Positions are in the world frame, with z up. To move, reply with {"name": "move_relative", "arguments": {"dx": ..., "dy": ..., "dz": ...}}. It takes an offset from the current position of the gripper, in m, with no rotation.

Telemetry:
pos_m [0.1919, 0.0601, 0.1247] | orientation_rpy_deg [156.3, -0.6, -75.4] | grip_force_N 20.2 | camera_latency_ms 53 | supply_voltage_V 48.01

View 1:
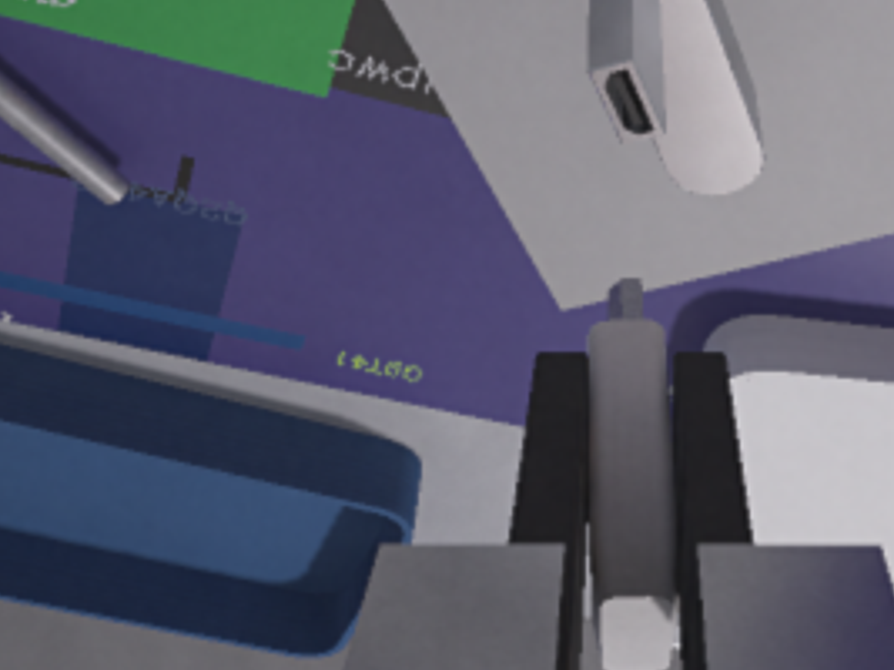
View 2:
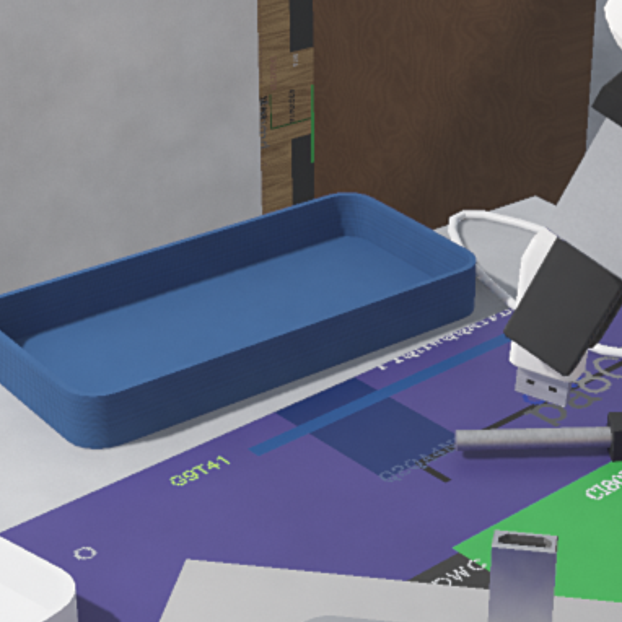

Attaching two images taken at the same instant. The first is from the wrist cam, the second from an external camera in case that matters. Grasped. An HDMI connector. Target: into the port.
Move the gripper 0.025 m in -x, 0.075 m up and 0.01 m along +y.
{"name": "move_relative", "arguments": {"dx": -0.0250, "dy": 0.0100, "dz": 0.0750}}
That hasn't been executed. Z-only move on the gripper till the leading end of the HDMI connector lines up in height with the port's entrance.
{"name": "move_relative", "arguments": {"dx": 0.0000, "dy": 0.0000, "dz": -0.0453}}
